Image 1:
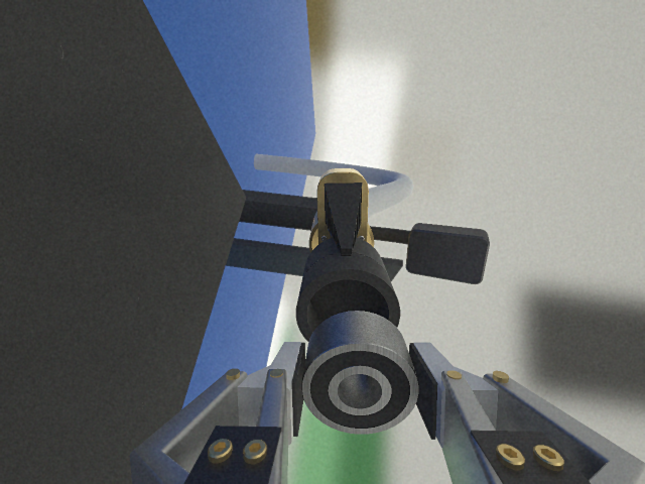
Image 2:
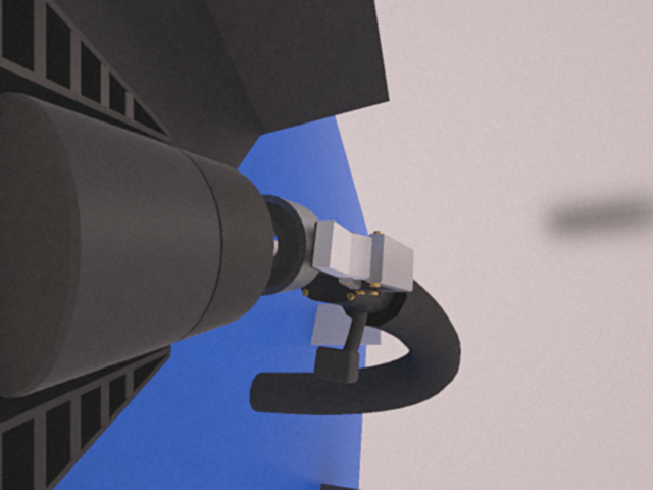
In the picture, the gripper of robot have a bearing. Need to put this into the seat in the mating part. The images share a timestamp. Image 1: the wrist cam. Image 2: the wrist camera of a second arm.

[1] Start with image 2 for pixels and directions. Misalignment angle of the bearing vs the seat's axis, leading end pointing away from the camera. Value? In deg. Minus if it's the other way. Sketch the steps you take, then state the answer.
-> Leading end at (261, 244)
20 mm back along its center line: (284, 246)
If it were straight, that would be at (284, 244)
The difference has a component of 0.8 px away from the camera
At about 1.66 px/mm, that's 0.8 / 1.66 = 0.5 mm
Its back end leans asin(0.5 / 20) = 1° that way, so its leading end points towards the camera
Answer: -1

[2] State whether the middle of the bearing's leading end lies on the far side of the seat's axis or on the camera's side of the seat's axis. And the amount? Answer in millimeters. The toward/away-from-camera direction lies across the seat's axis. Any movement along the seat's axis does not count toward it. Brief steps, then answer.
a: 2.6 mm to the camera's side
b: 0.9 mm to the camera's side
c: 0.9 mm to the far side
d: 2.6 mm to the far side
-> Image 2: leading end at (261, 244), seat at (206, 244)
Image 1: leading end at (356, 353), seat at (347, 316)
Let g be the gap along the axis, d the offset away from image 2's camera, and s the offset downward in image 2
s ≈ -0.1 mm
In image 2 it looks 22.7 mm out along the axis: 0.73 g - 0.69 d = 22.7
In image 1 it looks 2.6 mm across the axis (right is positive): -1.0 d + 0.08 s = 2.6
Solving: g = 28.6 mm, d = -2.6 mm
Answer: a

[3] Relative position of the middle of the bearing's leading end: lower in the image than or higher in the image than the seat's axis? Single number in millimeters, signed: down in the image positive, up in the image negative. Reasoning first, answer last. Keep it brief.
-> Leading end at (261, 244), seat at (206, 244)
Gap along the axis ≈ 28.8 mm
Pushed straight in, it lands at (212, 244)
Its miss has a component of 0.3 px up in the image
Scale that way ≈ 2.76 px/mm
Offset = 0.3 / 2.76 = 0.1 mm
Answer: -0.1
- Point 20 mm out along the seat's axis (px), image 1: (349, 340)
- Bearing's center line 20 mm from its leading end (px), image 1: (359, 388)
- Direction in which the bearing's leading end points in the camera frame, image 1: [0.06, -0.31, 0.95]
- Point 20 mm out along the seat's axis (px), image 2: (243, 244)
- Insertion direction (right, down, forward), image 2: [-0.41, 0.00, -0.91]
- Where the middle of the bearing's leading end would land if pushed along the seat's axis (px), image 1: (352, 316)
